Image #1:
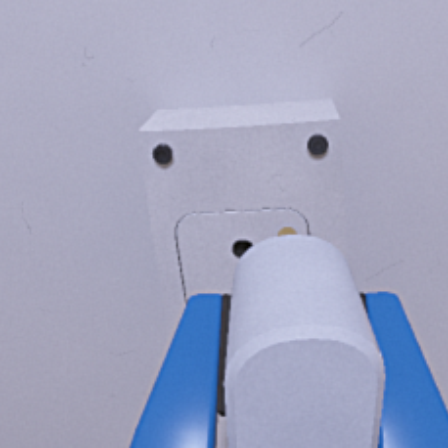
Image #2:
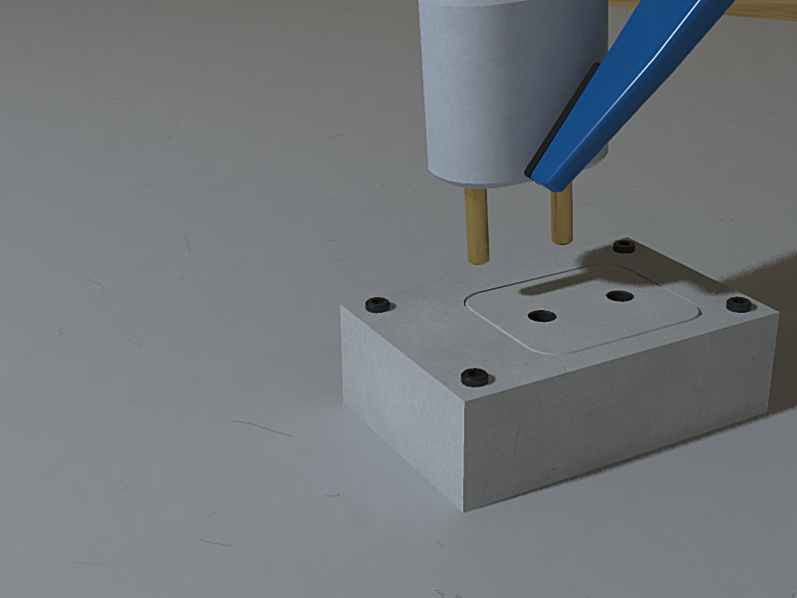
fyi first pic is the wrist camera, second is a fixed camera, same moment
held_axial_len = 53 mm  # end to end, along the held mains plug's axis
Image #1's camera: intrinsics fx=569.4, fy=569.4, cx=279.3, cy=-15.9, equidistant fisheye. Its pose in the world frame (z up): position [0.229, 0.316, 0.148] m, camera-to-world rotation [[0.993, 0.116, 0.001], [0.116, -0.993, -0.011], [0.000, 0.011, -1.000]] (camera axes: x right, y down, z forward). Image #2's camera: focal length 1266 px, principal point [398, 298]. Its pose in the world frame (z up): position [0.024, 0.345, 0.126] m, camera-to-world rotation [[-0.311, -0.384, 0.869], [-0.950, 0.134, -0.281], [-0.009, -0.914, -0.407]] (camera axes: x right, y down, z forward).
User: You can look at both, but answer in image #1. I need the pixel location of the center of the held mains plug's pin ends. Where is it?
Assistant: [287, 271]
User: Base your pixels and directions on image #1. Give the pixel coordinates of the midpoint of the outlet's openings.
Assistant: [246, 282]
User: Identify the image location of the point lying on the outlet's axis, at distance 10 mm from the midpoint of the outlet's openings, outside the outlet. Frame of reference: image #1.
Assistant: [244, 303]
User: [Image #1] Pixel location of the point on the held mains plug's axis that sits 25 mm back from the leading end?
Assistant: [293, 329]
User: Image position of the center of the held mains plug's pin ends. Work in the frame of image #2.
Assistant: [521, 251]
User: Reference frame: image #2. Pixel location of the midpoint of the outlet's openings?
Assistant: [581, 305]
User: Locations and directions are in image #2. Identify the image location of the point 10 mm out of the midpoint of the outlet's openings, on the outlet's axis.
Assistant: [584, 258]
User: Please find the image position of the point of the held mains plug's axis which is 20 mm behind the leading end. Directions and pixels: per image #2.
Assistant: [518, 154]
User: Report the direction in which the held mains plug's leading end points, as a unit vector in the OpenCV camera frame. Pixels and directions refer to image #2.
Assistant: [0.07, 0.92, 0.39]
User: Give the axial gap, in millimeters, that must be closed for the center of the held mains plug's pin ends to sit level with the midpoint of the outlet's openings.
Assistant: 9 mm
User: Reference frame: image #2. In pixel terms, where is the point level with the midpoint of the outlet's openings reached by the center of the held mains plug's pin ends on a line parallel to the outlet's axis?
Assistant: [519, 295]
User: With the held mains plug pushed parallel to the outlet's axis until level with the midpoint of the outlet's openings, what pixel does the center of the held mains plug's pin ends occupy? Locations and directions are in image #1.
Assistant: [286, 253]
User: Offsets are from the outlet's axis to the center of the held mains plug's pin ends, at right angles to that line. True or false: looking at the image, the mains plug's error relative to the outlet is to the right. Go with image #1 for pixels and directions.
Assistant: True
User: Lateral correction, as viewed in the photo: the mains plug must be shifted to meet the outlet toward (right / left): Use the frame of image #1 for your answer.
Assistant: Left
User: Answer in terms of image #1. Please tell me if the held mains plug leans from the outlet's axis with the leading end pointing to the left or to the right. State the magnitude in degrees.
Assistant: 2° left
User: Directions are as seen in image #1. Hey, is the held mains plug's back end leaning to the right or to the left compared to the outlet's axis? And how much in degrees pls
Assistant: 2° right
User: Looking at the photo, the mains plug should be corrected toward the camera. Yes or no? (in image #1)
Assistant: No
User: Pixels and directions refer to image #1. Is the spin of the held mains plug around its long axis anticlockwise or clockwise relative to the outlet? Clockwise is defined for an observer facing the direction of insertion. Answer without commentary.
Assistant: Clockwise
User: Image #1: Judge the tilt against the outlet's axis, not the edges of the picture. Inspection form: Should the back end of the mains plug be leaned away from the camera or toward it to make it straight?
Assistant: The back end should be leaned 3° away from the camera.
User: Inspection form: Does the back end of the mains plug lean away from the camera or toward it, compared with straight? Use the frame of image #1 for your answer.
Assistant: The back end leans 3° toward the camera.
